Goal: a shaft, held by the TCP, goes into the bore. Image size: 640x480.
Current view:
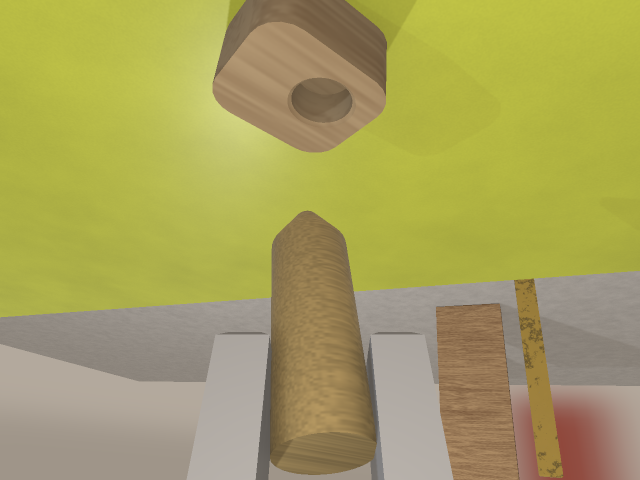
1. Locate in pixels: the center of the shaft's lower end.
(306, 218)

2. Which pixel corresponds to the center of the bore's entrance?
(321, 104)

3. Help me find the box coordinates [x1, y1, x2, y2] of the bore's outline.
[290, 80, 352, 125]

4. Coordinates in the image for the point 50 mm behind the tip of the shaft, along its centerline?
(322, 428)

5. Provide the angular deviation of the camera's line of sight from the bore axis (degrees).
46°

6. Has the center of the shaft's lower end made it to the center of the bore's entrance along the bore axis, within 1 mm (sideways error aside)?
No

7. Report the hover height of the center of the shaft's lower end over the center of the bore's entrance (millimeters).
38.2 mm

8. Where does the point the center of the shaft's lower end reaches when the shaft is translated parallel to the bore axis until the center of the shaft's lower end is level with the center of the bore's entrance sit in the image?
(319, 99)

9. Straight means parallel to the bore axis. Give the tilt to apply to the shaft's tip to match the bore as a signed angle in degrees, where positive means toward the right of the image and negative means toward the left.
+7°

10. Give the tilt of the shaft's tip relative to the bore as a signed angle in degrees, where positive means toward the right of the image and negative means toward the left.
-7°

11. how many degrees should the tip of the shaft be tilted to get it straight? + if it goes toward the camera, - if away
+19°

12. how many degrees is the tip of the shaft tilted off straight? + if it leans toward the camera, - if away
-19°

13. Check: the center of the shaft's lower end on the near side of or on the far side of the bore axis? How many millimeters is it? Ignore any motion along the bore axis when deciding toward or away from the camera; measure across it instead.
Near side, 1.9 mm
